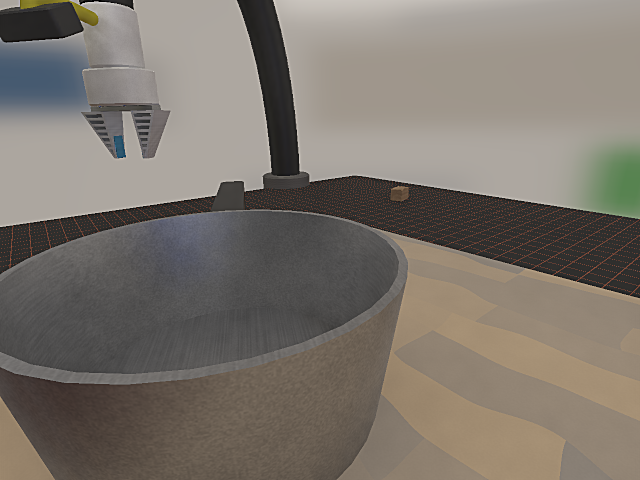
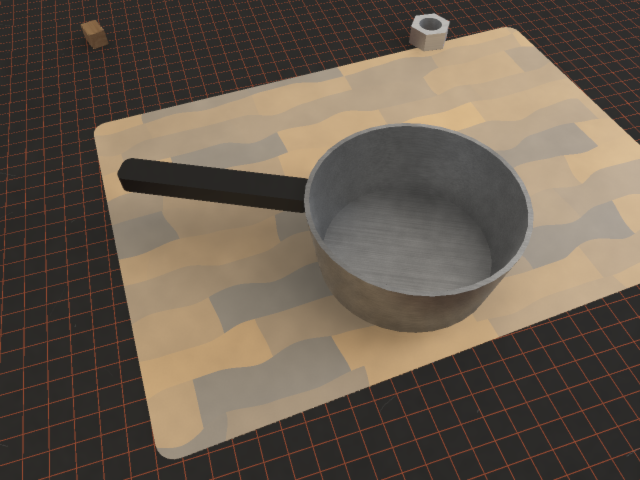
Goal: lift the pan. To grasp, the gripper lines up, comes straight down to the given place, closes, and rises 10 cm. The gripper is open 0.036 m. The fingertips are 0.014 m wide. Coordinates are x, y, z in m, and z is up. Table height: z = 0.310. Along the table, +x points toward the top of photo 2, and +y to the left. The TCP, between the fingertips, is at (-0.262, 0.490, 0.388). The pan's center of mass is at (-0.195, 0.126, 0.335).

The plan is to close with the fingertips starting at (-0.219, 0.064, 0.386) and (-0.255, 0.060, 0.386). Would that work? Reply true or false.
false
